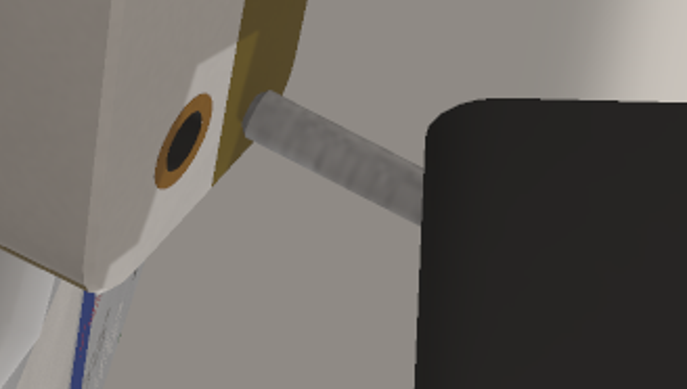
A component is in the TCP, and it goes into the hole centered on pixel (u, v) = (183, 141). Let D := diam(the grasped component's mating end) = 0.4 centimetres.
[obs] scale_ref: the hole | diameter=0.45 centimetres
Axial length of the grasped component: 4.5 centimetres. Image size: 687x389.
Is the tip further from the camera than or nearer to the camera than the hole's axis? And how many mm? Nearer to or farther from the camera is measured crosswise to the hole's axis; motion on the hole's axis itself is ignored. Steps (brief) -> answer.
Tip at (251, 110), hole at (183, 141)
Gap along the axis ≈ 0.3 mm
Pushed straight in, it lands at (247, 108)
Its miss has a component of 42.3 px further from the camera
Scale that way ≈ 4.39 px/mm
Offset = 42.3 / 4.39 = 9.6 mm
Answer: 9.6 mm further

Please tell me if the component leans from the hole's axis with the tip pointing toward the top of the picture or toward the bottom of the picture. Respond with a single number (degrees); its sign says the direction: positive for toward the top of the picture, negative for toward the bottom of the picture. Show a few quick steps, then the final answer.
Tip at (251, 110)
10 mm back along its center line: (369, 170)
If it were straight, that would be at (369, 164)
The difference has a component of 5.3 px toward the bottom of the picture
At about 13.46 px/mm, that's 5.3 / 13.46 = 0.4 mm
Its tail end leans asin(0.4 / 10) = 2° that way, so its tip points toward the top of the picture
Answer: 2

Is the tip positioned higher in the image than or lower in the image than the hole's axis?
higher

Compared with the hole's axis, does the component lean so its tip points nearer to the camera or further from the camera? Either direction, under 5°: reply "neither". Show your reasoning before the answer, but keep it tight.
If it were straight, the component would be seen about 73° from end-on
It's seen about 80° from end-on
Its tail end leans 80 - 73 = 7° further from the camera, so its tip points nearer to the camera
Answer: nearer

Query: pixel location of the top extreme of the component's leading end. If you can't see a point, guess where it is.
(259, 93)

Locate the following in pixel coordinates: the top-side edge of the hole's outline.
(198, 111)

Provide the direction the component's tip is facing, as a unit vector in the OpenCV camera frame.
[-0.89, -0.45, 0.02]

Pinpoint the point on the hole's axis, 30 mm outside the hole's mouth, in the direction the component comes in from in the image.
(589, 329)

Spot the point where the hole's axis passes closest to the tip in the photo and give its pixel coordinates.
(188, 143)

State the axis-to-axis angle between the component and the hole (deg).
7
